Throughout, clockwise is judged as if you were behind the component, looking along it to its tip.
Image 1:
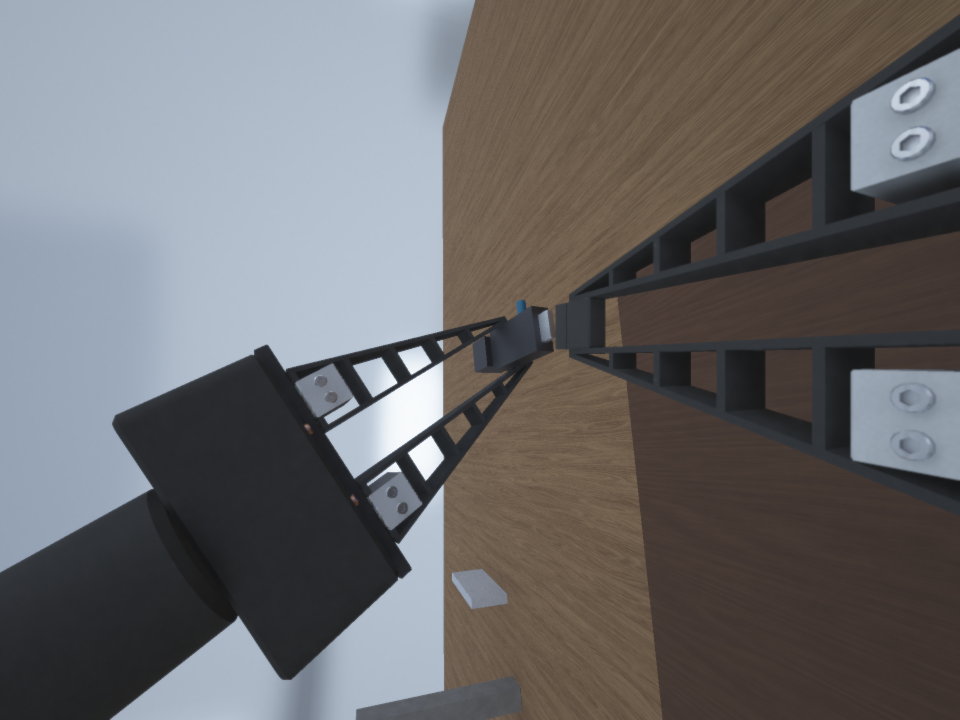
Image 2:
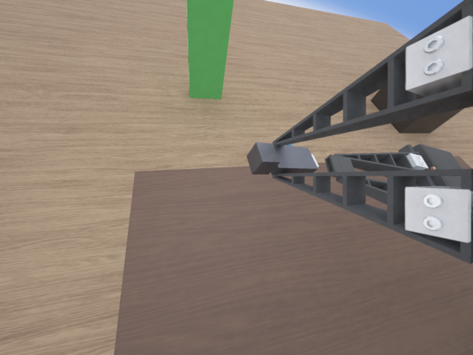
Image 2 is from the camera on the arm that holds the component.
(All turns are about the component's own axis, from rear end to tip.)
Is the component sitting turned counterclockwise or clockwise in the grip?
counterclockwise
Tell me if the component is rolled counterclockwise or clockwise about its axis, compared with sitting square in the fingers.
counterclockwise
